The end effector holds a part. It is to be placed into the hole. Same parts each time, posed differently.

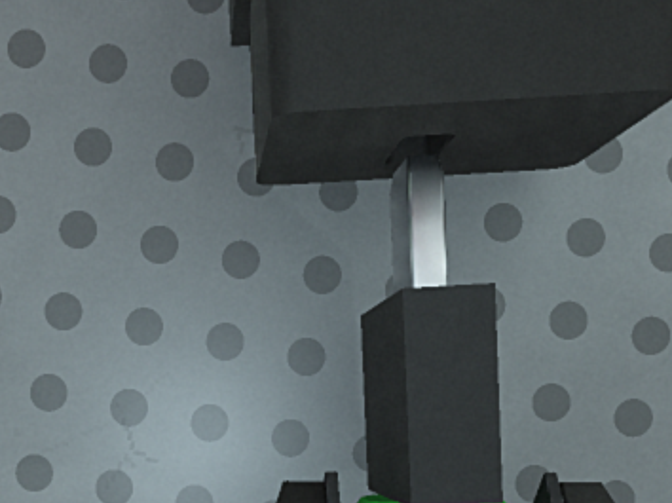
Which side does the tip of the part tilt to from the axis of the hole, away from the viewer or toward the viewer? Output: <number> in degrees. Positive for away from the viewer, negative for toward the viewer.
0

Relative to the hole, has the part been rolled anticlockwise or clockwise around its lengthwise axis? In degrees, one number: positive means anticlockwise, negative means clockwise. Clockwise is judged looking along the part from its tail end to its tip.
0

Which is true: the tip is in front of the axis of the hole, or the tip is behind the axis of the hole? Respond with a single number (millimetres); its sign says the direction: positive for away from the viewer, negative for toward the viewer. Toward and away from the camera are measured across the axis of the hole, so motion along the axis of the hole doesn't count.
0

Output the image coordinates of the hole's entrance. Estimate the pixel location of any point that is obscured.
(418, 150)

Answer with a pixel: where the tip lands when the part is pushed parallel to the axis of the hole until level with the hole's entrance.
(414, 149)

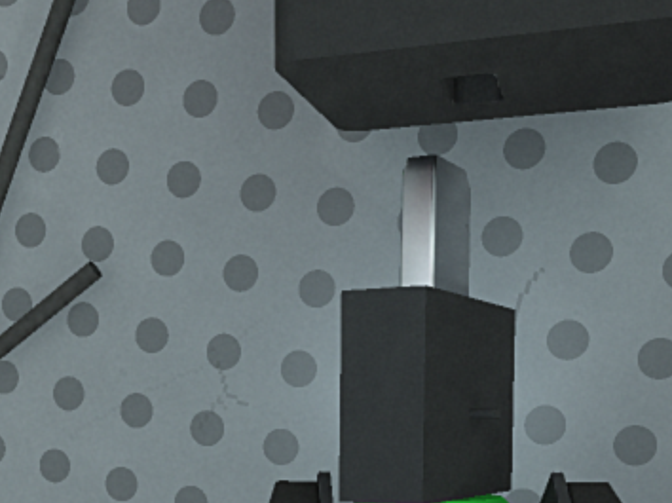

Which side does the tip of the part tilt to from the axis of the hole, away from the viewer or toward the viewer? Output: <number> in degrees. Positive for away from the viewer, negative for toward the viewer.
2

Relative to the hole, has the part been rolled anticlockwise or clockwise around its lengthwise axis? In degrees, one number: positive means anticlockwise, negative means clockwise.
13

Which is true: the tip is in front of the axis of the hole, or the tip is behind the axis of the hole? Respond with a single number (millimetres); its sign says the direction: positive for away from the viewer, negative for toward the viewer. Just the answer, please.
2

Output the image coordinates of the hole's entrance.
(473, 90)

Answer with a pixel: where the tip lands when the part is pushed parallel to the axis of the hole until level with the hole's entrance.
(437, 99)

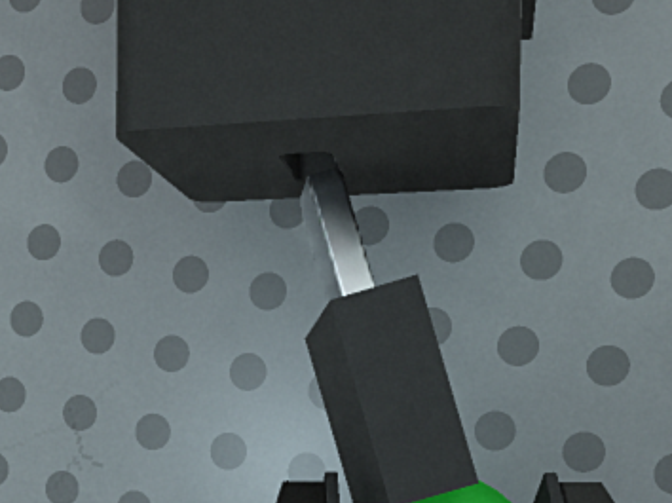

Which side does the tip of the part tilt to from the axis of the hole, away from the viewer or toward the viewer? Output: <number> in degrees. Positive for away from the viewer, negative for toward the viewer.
1

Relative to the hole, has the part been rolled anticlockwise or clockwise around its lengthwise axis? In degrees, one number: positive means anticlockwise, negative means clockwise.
-14

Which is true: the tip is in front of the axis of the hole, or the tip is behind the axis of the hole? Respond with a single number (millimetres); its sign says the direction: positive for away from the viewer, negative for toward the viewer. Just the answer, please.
2

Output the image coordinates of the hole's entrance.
(313, 167)

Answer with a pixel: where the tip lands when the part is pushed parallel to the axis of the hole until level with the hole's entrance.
(317, 173)
